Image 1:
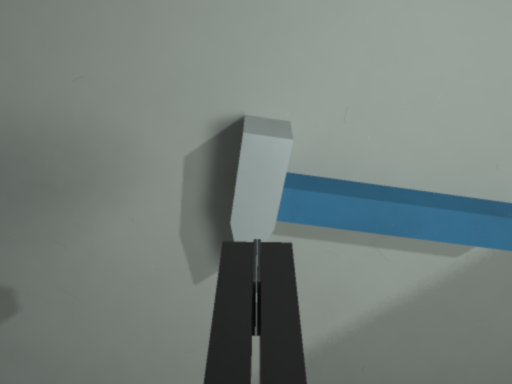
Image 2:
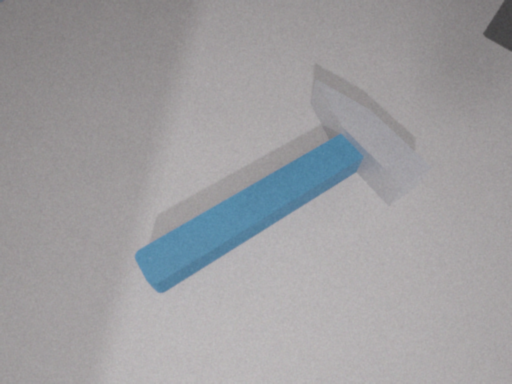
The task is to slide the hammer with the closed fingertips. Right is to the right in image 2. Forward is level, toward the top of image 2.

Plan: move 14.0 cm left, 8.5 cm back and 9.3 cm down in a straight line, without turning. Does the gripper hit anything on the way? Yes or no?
No
